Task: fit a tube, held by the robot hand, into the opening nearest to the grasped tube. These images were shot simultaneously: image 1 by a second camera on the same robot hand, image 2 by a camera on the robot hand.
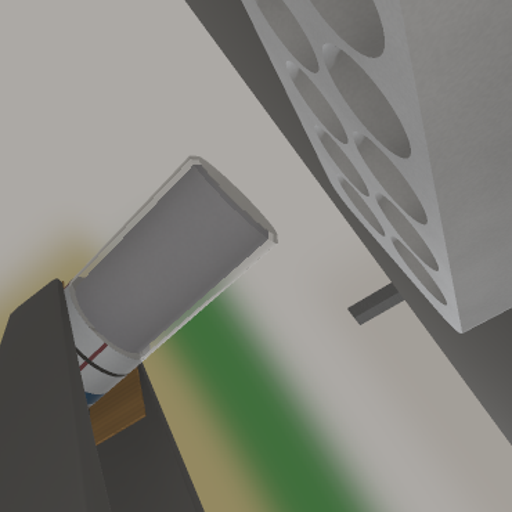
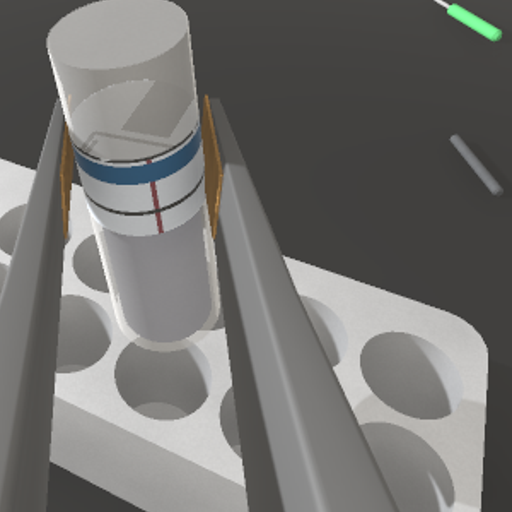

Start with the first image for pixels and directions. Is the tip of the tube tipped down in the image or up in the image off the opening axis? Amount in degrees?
up, 8°
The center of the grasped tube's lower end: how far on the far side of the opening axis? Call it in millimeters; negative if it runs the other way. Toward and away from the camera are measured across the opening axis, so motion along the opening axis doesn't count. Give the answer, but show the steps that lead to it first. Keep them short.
The first image: tip at [237, 195], opening at [364, 102]
The second image: tip at [167, 308], opening at [163, 373]
Let g be the gap along the axis, d the offset away from the first image's camera, and s the offset downward in the first image
s ≈ 0.0 mm
In the first image it looks 28.2 mm out along the axis: 0.98 g + 0.2 d = 28.2
In the second image it looks 0.0 mm across the axis (right is positive): -0.57 d - 0.82 s = 0.0
Solving: g = 28.8 mm, d = 0.0 mm
Answer: 0.0
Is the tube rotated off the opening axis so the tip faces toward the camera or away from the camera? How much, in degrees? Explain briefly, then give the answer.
If it were straight, the tube would be seen about 91° from end-on
It's seen about 95° from end-on
Its tail end leans 95 - 91 = 4° away from the camera, so its tip points toward the camera
Answer: toward, 4°
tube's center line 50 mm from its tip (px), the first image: [87, 339]
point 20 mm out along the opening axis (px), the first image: [273, 168]
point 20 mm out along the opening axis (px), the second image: [166, 329]
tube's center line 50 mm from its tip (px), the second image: [140, 160]
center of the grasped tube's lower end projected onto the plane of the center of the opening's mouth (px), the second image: [163, 373]
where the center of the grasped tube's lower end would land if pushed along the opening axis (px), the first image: [364, 102]
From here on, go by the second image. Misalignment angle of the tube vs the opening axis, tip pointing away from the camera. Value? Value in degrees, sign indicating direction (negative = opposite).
1
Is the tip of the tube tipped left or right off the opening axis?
right
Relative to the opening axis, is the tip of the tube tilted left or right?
right
